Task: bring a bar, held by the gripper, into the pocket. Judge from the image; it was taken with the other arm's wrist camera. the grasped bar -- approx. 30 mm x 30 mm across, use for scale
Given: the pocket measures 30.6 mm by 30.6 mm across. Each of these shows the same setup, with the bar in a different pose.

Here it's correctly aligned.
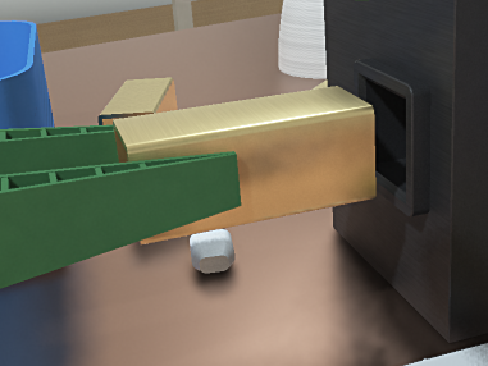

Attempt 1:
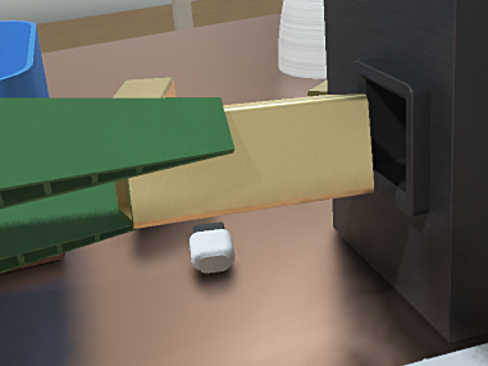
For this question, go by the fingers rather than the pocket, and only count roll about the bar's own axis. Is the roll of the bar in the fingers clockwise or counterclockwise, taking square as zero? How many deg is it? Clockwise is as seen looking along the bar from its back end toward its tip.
clockwise, 28°
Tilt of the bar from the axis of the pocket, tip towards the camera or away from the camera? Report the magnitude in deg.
away, 3°
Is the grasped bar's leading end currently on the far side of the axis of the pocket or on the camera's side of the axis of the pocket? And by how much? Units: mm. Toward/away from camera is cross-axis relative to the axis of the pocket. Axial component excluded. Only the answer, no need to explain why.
0 mm
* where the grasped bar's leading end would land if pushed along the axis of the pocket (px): (381, 136)
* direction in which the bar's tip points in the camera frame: [0.93, -0.14, 0.34]

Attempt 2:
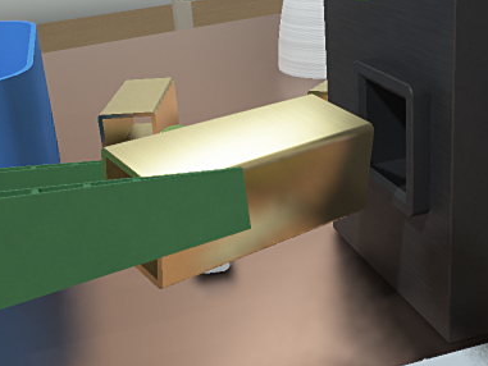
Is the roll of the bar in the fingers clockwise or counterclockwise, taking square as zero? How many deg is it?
clockwise, 23°
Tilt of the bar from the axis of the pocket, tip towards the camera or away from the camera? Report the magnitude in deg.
away, 19°
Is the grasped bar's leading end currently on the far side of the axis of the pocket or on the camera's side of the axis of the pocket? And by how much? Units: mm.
0 mm
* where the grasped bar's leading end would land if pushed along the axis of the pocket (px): (382, 143)
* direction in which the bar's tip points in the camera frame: [0.77, -0.27, 0.58]

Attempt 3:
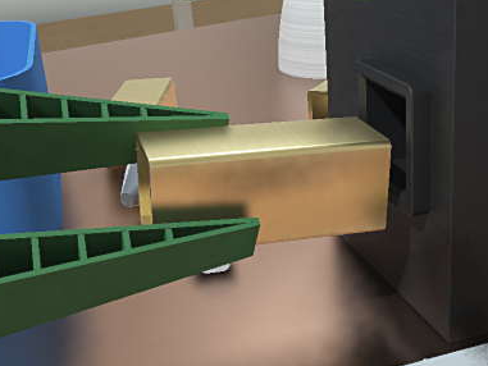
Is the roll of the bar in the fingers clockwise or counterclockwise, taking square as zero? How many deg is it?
counterclockwise, 31°
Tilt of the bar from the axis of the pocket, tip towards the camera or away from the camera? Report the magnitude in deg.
0°
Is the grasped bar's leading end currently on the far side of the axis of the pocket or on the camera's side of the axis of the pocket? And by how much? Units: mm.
far side, 4 mm
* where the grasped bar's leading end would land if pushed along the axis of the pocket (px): (381, 169)
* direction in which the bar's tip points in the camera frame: [0.95, -0.10, 0.29]

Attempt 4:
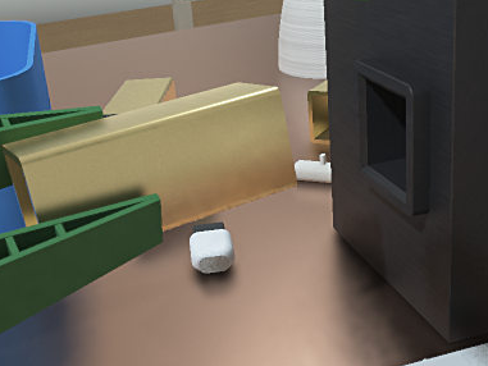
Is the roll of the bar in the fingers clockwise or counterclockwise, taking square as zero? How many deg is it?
counterclockwise, 30°
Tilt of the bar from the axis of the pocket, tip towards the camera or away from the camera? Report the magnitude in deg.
away, 9°
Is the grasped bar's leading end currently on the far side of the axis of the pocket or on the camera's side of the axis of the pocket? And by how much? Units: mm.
camera's side, 3 mm
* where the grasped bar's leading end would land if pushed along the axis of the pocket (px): (381, 113)
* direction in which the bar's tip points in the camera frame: [0.86, -0.30, 0.42]

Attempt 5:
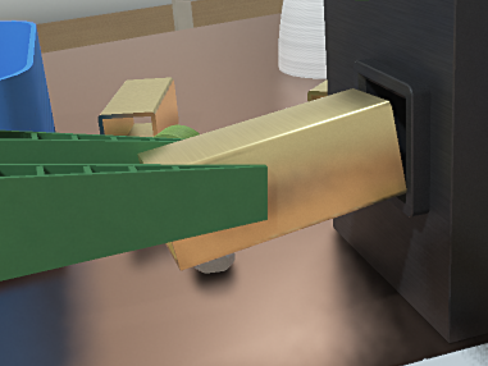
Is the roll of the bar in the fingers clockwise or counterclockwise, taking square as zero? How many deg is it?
0°
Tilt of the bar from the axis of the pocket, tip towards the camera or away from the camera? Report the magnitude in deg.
towards, 2°
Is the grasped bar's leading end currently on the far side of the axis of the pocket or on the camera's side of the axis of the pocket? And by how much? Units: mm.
camera's side, 2 mm
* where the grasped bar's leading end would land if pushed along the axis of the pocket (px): (384, 138)
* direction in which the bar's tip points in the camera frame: [0.92, -0.31, 0.24]

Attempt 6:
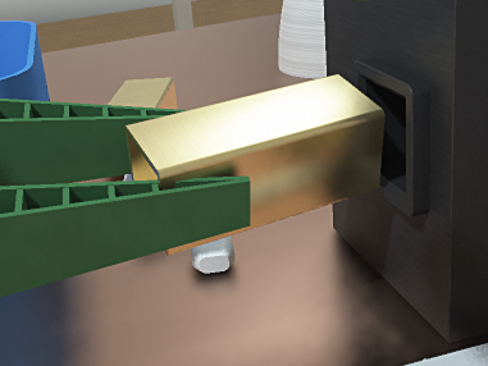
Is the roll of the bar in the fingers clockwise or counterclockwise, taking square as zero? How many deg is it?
0°
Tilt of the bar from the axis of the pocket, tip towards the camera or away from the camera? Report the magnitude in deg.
away, 6°
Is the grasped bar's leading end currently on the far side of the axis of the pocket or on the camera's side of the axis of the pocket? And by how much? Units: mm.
far side, 8 mm
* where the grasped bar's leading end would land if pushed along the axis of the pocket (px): (369, 129)
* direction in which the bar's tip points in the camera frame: [0.88, -0.27, 0.39]

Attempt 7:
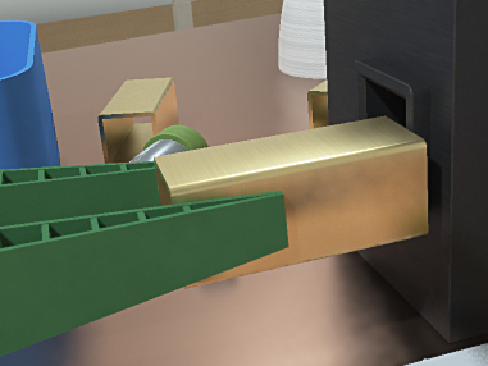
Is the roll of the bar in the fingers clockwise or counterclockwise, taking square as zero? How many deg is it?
0°
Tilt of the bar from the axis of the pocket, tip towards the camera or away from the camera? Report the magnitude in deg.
towards, 2°
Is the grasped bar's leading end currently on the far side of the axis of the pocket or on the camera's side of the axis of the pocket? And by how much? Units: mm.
camera's side, 14 mm
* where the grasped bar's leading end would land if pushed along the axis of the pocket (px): (407, 173)
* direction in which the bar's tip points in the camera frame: [0.95, -0.19, 0.26]
